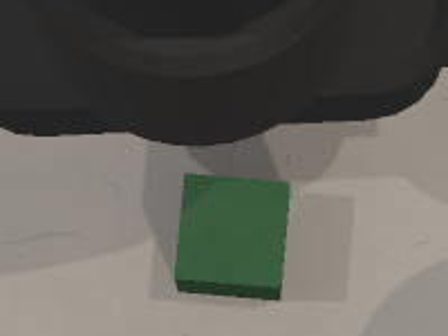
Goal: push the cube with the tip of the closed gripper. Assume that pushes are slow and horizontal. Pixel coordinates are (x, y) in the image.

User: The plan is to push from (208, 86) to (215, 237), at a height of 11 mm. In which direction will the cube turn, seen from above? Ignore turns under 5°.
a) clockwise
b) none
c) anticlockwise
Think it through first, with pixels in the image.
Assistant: In the image, it goes mostly down.
The center of mass is at (233, 238).
The push's line passes left of the center of mass.
Pushing down, left of the center of mass, turns it counterclockwise.
Answer: c
